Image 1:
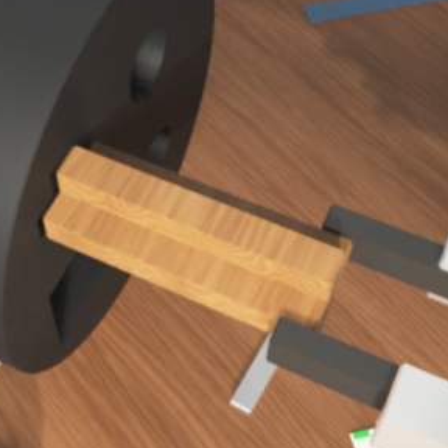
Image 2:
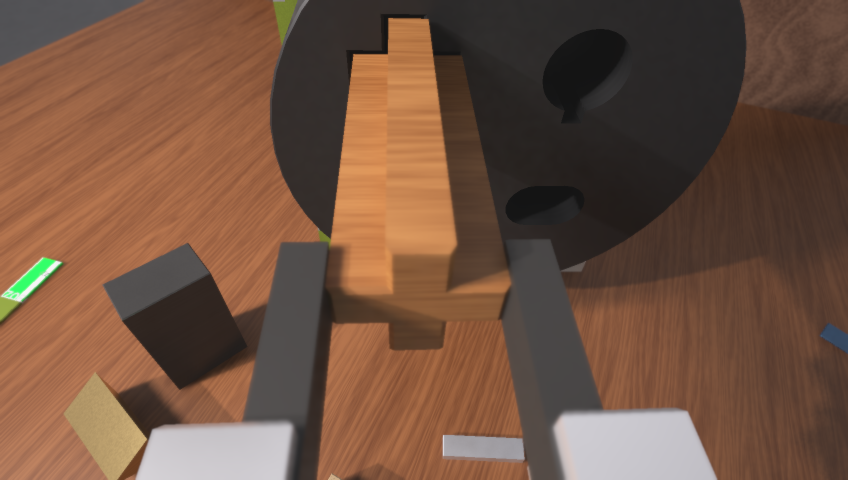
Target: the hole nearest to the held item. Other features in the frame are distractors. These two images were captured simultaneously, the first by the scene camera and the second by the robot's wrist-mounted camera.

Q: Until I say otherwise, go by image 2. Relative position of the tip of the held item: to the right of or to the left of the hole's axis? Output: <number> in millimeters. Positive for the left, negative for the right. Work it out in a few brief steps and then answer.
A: Leading end at [407, 71], hole at [403, 71]
Gap along the axis ≈ 0.2 mm
Pushed straight in, it lands at [407, 70]
Its miss has a component of 4.1 px to the right
Scale that way ≈ 2.69 px/mm
Offset = 4.1 / 2.69 = 1.5 mm
Final answer: -1.5
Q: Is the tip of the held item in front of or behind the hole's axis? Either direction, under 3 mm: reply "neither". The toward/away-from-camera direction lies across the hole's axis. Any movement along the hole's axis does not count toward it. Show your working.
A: Image 2: leading end at [407, 71], hole at [403, 71]
Image 1: leading end at [68, 187], hole at [66, 191]
Let g be the gap along the axis, d the offset away from image 2's camera, and s the offset to the right in image 2
s ≈ 1.5 mm
In image 2 it looks -0.1 mm out along the axis: 0.46 g + 0.89 d - 0.01 s = -0.1
In image 1 it looks 0.3 mm out along the axis: 0.94 g + 0.31 d + 0.15 s = 0.3
Solving: g = 0.1 mm, d = -0.2 mm
Final answer: neither
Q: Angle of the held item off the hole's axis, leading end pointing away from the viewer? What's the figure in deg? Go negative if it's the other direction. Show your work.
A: Leading end at [407, 71]
50 mm back along its center line: [411, 153]
If it were straight, that would be at [411, 153]
The difference has a component of 0.2 px toward the viewer
At about 2.72 px/mm, that's 0.2 / 2.72 = 0.1 mm
Its tail end leans asin(0.1 / 50) = 0° that way
Final answer: 0
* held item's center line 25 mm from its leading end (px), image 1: [127, 211]
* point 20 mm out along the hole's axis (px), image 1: [113, 210]
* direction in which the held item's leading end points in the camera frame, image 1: [-0.88, -0.35, 0.31]
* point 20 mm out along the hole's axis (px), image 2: [404, 100]
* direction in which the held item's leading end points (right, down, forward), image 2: [-0.05, -0.74, 0.67]
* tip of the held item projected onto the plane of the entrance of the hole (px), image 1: [68, 187]
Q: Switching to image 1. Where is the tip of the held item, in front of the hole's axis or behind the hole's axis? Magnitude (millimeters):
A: 0.5 mm behind
